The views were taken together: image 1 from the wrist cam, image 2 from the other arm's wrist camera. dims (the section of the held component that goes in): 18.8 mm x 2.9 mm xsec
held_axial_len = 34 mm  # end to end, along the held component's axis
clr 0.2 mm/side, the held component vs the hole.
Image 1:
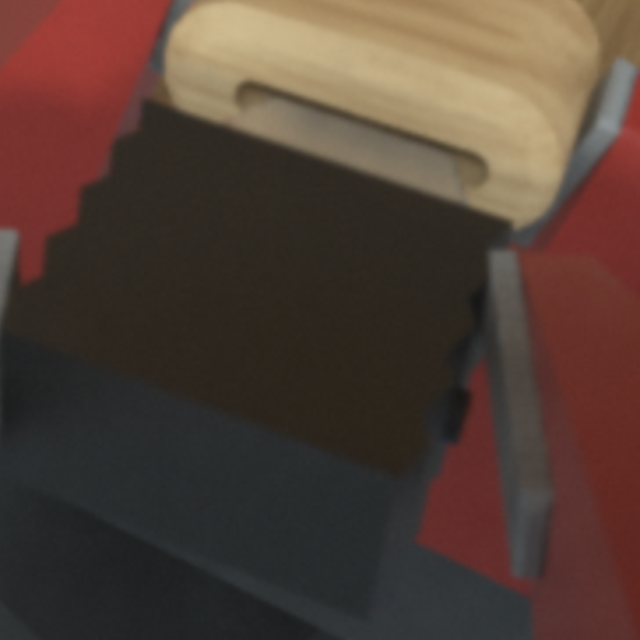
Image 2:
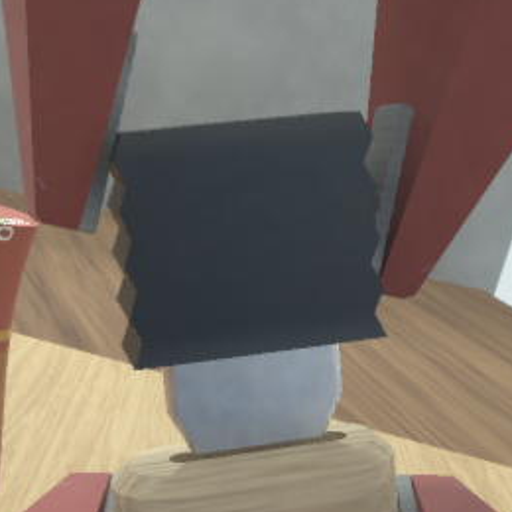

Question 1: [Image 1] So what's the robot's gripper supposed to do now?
It's lined up and straight, so push it straight in.
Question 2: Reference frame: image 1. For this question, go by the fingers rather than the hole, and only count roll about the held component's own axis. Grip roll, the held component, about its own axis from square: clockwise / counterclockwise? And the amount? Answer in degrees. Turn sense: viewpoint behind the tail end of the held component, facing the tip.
Clockwise, 6 degrees
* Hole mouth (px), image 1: (359, 133)
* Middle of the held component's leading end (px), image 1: (358, 137)
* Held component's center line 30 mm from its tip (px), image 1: (208, 430)
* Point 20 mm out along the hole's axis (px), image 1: (267, 315)
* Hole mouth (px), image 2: (258, 446)
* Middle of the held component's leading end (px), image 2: (258, 441)
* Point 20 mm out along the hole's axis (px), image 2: (242, 259)
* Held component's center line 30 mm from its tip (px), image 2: (233, 157)
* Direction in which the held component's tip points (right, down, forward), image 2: [0.09, 0.99, 0.12]
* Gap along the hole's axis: 0.0005 m
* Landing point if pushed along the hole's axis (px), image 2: (259, 446)
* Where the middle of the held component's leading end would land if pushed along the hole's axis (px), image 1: (360, 133)
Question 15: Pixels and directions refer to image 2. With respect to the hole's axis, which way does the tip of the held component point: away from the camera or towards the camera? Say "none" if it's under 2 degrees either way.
none
